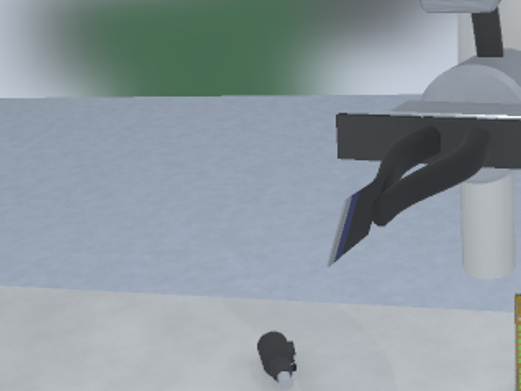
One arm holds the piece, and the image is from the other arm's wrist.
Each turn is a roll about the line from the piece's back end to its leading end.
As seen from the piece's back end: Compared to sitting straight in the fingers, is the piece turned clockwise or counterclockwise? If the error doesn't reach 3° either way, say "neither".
Counterclockwise
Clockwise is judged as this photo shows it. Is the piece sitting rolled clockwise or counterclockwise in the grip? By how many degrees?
Clockwise, 18°
